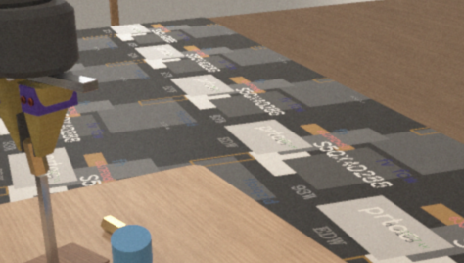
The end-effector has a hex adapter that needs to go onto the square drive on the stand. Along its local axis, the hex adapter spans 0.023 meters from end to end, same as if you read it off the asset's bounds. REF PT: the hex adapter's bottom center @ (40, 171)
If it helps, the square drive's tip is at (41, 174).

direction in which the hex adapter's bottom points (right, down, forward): [0.16, 0.85, 0.51]
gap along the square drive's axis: 2.2 mm
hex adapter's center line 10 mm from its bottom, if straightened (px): (38, 157)
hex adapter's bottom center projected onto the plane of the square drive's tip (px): (40, 174)
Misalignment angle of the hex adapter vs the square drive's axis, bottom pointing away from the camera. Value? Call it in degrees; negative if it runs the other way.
+4
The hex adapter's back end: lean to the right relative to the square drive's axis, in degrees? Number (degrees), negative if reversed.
-7
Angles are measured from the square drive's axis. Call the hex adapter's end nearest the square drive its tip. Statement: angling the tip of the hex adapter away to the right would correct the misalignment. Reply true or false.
false
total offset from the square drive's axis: 0.1 mm
